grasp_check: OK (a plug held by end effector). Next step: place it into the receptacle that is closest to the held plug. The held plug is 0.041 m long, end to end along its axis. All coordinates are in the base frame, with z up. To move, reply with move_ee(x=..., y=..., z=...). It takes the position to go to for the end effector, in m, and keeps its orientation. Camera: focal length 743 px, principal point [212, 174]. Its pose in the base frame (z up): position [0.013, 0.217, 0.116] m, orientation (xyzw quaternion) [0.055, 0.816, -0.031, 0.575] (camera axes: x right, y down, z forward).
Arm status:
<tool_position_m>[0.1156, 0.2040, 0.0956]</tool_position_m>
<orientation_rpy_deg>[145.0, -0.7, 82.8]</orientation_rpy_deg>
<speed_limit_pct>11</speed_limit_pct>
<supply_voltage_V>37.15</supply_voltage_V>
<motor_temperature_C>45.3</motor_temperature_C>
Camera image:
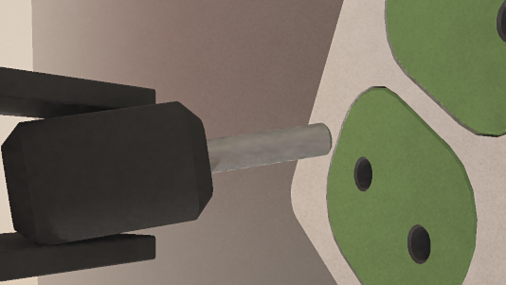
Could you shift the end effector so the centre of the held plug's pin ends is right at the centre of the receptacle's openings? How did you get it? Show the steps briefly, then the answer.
Now at [0.1156, 0.2040, 0.0956]
Move by [0.0073, 0.0095, -0.0185]
x: 0.1156 + 0.0073 = 0.1229
y: 0.2040 + 0.0095 = 0.2135
z: 0.0956 - 0.0185 = 0.0771
So: move_ee(x=0.1229, y=0.2135, z=0.0771)

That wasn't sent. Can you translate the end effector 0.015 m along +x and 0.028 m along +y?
move_ee(x=0.1306, y=0.2320, z=0.0956)
